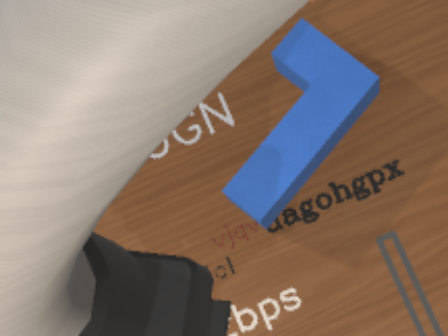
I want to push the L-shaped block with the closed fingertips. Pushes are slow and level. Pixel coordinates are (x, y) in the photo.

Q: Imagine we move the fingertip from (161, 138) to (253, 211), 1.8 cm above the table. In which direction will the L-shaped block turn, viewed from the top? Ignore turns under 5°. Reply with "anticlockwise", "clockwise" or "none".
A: anticlockwise
